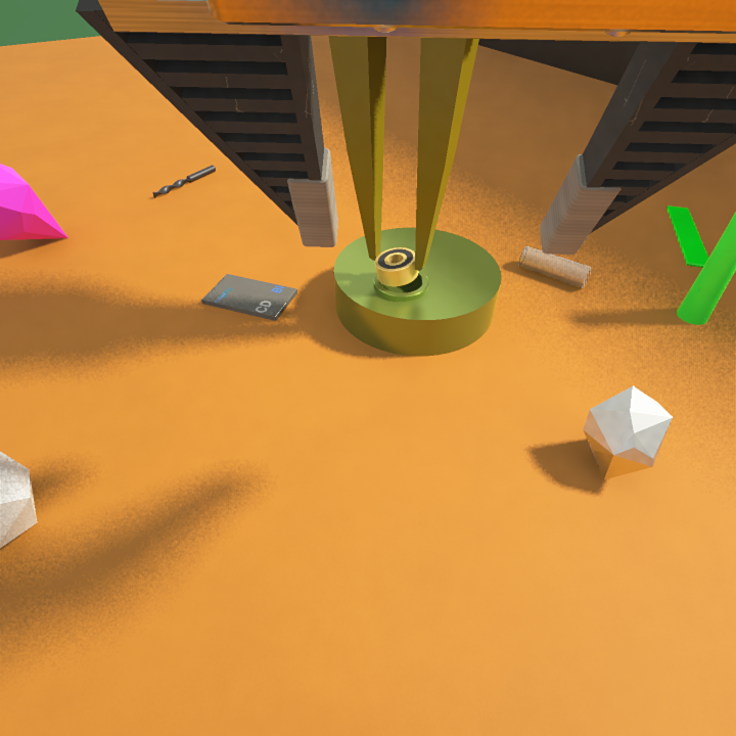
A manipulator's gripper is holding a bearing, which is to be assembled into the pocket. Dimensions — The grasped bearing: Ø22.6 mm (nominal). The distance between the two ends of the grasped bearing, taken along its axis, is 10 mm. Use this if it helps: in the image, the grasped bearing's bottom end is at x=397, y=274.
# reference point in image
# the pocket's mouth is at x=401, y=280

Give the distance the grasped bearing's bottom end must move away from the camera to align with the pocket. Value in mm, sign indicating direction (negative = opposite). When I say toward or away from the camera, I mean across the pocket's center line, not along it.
-1.1

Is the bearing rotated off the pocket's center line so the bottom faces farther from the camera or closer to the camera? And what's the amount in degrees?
1° farther

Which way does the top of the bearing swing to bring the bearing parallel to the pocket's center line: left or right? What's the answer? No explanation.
Right

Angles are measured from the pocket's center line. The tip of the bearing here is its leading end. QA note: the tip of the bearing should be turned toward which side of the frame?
Left

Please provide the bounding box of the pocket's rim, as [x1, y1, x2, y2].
[379, 268, 422, 292]

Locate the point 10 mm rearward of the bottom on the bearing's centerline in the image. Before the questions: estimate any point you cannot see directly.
x=395, y=258

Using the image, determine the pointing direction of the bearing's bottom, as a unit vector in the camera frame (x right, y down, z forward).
[0.18, 0.71, 0.69]

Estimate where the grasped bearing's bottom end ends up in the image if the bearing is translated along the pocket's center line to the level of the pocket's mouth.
x=397, y=278

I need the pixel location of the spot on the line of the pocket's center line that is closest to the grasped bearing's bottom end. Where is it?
x=401, y=275
